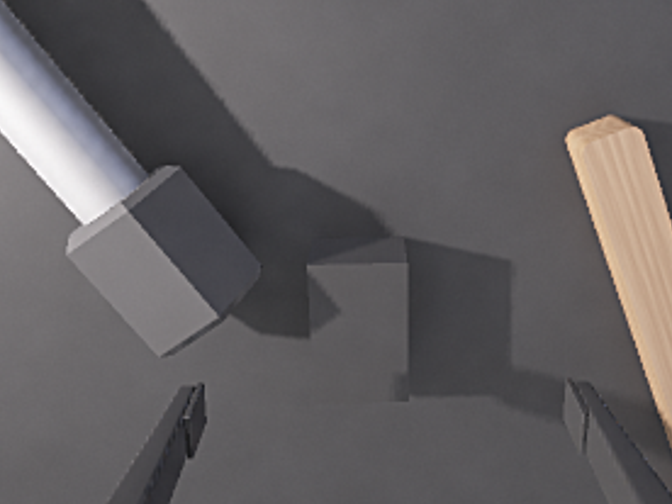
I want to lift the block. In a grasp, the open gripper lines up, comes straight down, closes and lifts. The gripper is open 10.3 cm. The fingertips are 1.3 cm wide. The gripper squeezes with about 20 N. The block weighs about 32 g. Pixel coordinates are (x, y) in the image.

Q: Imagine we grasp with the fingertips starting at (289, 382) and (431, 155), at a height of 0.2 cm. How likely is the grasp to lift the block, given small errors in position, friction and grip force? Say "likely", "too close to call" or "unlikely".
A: too close to call
